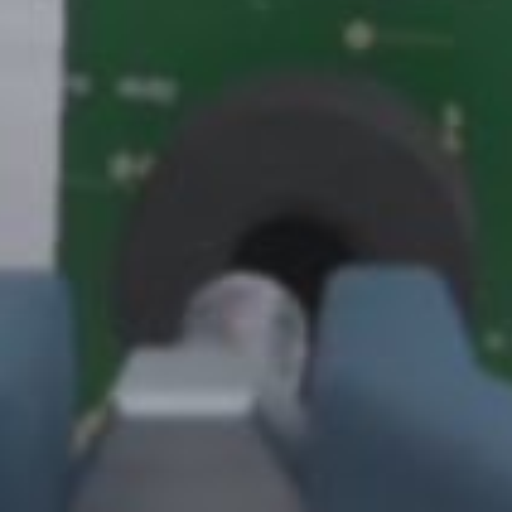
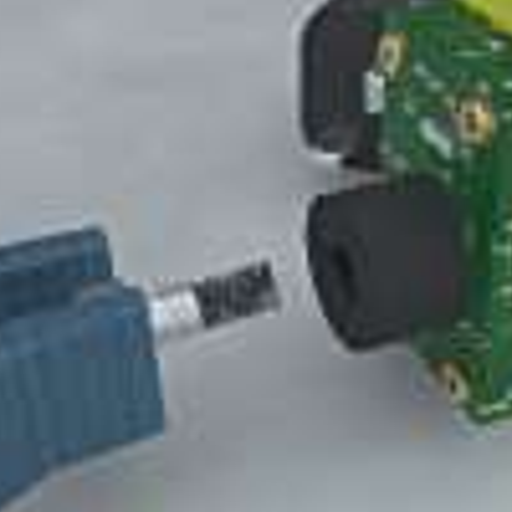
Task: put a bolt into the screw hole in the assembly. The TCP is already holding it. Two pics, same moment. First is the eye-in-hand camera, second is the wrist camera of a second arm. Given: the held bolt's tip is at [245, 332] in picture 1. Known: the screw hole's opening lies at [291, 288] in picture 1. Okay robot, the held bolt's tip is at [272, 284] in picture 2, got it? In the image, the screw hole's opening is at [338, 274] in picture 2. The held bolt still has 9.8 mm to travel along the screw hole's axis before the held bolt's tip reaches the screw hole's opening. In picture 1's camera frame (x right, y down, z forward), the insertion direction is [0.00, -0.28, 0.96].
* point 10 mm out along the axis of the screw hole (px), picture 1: [281, 328]
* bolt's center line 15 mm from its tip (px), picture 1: [218, 415]
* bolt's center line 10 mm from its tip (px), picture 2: [210, 303]
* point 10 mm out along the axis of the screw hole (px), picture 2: [277, 290]
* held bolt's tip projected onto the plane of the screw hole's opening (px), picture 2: [331, 269]
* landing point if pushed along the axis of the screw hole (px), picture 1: [257, 293]

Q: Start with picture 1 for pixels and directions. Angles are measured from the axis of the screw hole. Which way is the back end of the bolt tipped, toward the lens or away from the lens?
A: Away from the lens

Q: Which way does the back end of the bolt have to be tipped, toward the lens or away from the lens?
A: Toward the lens
